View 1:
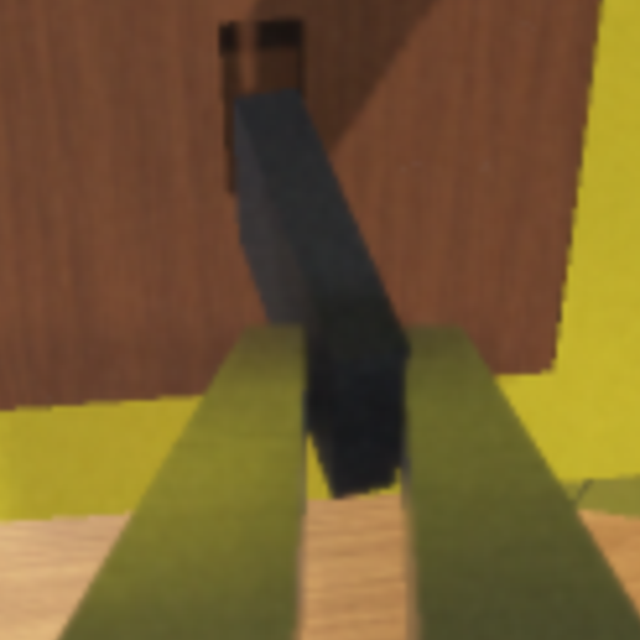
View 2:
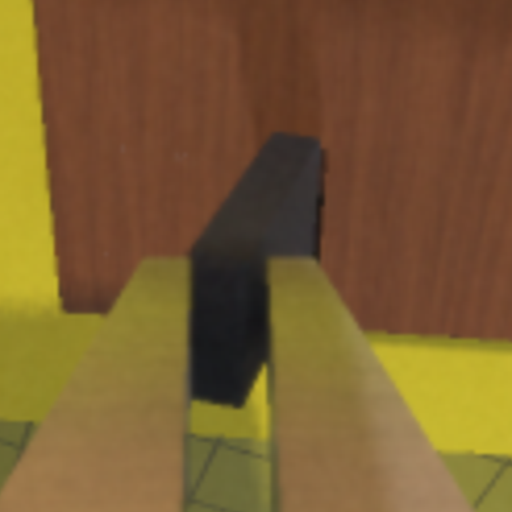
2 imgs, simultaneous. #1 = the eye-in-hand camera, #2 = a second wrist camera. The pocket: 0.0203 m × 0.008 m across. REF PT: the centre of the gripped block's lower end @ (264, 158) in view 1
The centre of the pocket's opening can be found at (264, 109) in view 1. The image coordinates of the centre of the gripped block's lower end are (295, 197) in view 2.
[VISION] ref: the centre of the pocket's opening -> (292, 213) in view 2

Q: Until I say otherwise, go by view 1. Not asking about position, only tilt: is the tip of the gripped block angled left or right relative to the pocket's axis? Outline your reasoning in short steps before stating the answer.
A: Tip at (264, 158)
30 mm back along its center line: (353, 387)
If it were straight, that would be at (285, 369)
The difference has a component of 66.3 px right
At about 11.94 px/mm, that's 66.3 / 11.94 = 5.6 mm
Its rear end leans asin(5.6 / 30) = 11° that way, so its tip points left
=> Left

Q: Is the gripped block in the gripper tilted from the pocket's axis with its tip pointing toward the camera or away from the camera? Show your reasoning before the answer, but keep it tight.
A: Tip at (264, 158)
30 mm back along its center line: (353, 387)
If it were straight, that would be at (285, 369)
The difference has a component of 31.8 px away from the camera
At about 8.55 px/mm, that's 31.8 / 8.55 = 3.7 mm
Its rear end leans asin(3.7 / 30) = 7° that way, so its tip points toward the camera
=> Toward

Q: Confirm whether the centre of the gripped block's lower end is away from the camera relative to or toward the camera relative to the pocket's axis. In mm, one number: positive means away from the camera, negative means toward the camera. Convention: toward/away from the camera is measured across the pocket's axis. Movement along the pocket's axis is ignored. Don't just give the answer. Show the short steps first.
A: View 1: tip at (264, 158), pocket at (264, 109)
View 2: tip at (295, 197), pocket at (292, 213)
Let g be the gap along the axis, d the offset away from view 1's camera, and s the offset to the right in view 1
s ≈ -0.5 mm
In view 1 it looks 4.8 mm out along the axis: 0.55 g + 0.83 d = 4.8
In view 2 it looks -2.0 mm out along the axis: 0.54 g - 0.84 d + 0.08 s = -2.0
Solving: g = 2.6 mm, d = 4.0 mm
=> 4.0
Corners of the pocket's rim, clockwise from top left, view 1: (217, 22), (303, 17), (306, 189), (227, 194)
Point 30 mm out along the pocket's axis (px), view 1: (285, 310)
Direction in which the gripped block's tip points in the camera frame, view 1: [-0.29, -0.77, 0.57]
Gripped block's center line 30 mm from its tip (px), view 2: (229, 312)
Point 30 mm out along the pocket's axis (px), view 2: (278, 358)
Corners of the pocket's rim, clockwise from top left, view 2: (264, 145), (327, 149), (318, 276), (260, 273)
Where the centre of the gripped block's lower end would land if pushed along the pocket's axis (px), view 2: (295, 187)
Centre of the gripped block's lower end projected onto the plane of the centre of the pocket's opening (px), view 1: (262, 143)
